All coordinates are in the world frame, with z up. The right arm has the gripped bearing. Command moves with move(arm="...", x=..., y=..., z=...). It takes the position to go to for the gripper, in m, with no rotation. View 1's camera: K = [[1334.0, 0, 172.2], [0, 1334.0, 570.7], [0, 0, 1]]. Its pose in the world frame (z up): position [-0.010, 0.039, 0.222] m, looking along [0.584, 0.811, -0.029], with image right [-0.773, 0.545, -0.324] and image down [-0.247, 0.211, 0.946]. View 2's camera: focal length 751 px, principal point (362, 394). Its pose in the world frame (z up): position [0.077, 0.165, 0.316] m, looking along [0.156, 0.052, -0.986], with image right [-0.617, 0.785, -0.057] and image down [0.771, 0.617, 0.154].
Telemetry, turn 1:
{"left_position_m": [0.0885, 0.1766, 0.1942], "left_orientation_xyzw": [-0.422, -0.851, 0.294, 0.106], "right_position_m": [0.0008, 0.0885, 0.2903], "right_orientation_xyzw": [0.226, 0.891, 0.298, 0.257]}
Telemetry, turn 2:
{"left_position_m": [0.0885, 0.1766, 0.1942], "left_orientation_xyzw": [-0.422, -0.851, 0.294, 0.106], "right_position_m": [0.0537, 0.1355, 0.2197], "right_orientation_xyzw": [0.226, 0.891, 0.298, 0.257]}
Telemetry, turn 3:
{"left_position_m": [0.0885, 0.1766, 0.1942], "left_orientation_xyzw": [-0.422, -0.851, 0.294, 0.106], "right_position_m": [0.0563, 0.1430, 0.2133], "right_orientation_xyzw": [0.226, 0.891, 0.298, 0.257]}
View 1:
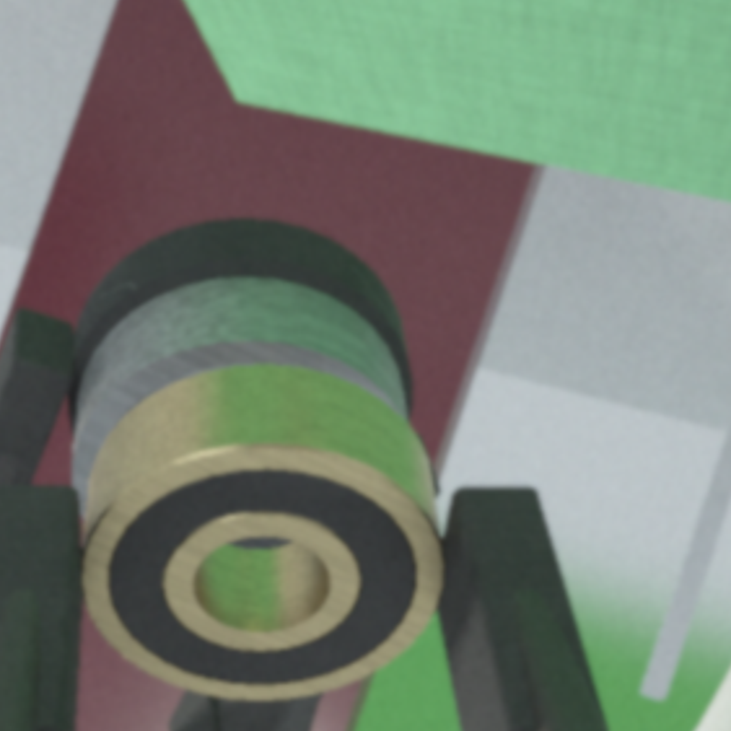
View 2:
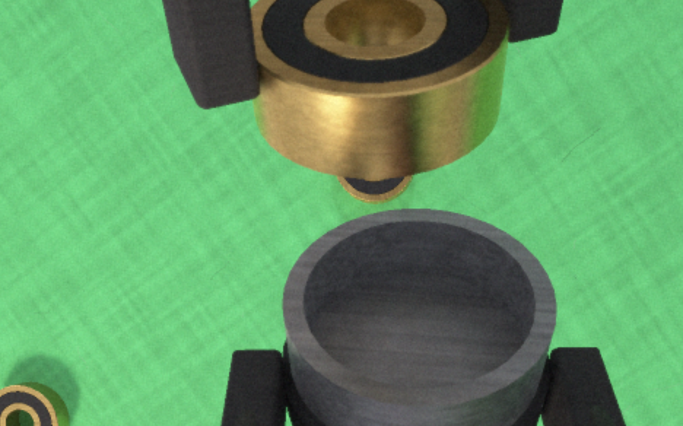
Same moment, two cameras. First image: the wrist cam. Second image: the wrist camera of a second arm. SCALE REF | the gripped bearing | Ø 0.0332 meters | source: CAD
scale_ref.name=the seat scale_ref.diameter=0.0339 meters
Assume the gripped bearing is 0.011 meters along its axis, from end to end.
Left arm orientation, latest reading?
[-0.422, -0.851, 0.294, 0.106]
